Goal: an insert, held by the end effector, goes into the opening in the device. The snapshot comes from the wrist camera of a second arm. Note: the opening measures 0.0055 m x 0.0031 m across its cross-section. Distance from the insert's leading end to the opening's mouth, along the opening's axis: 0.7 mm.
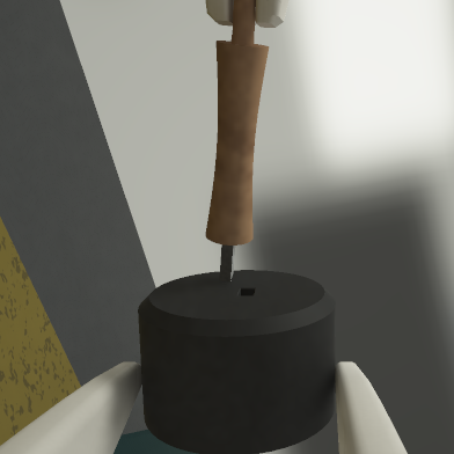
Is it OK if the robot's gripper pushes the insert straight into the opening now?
No. Tilt the insert's tail end 5° left and 10° away from the camera, pivoting on its tip. Move the insert 4.2 mm right and 9.7 mm towards the camera. Then push it straight in.
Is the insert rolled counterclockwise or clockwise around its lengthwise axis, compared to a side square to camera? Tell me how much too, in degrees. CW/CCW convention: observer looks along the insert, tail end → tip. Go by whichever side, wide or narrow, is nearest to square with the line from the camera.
6° clockwise
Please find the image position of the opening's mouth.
[246, 291]
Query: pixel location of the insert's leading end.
[226, 277]
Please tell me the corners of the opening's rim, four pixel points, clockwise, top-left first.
[240, 287], [255, 287], [252, 295], [237, 295]
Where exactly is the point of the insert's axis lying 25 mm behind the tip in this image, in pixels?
[234, 168]
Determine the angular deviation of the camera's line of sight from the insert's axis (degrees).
65
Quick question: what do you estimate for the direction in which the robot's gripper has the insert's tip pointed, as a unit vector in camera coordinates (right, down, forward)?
[-0.11, 0.93, 0.34]
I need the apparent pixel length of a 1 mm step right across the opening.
4.8
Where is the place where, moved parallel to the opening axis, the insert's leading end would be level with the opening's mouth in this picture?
[226, 279]
